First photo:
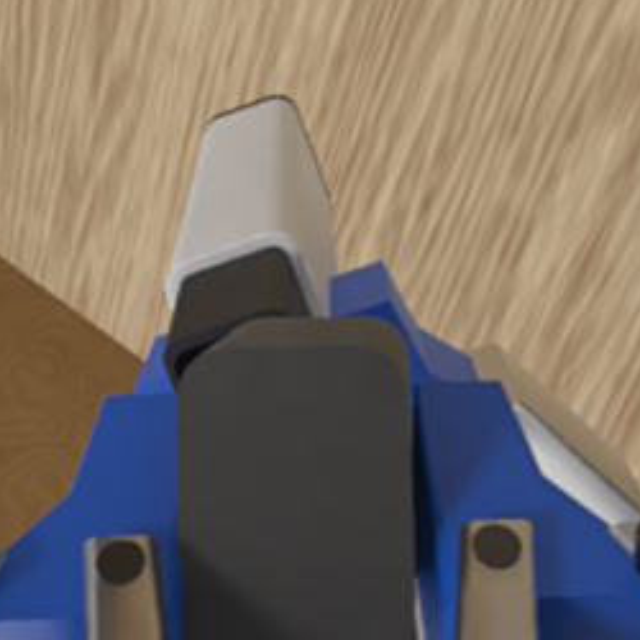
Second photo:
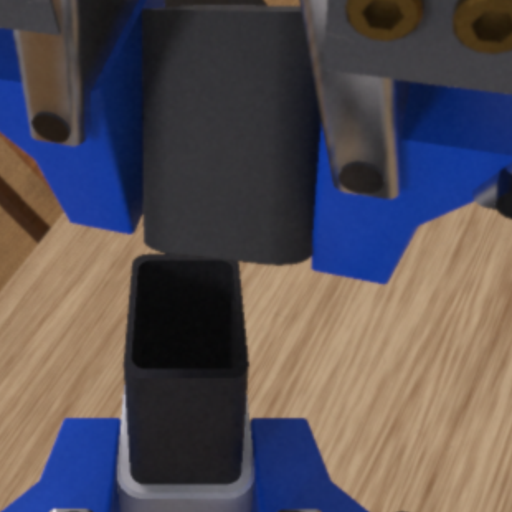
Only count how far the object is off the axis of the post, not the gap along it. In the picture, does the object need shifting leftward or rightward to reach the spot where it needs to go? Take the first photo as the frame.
It needs shifting leftward.

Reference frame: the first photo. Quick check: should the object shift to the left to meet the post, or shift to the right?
It should shift to the left.

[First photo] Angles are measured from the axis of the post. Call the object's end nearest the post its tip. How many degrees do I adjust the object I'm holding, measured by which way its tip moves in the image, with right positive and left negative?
-6°

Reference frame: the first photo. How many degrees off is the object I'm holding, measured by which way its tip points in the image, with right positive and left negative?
6°

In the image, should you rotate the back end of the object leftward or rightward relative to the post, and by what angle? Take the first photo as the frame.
Rightward, 6°

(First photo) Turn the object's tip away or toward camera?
toward

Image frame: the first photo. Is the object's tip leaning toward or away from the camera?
It's leaning away from the camera.

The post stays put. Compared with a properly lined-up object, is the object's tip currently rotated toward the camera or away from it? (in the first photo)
The tip is rotated 18° away from the camera.

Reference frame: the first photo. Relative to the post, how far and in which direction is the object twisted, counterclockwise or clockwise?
It's twisted 18° clockwise.

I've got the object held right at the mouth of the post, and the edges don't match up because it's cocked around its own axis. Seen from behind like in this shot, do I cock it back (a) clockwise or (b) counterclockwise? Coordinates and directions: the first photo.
b

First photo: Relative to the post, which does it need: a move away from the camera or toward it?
away

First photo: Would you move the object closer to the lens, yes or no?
No

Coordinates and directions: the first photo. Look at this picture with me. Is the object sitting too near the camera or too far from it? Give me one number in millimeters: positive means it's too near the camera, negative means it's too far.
+3.5 mm
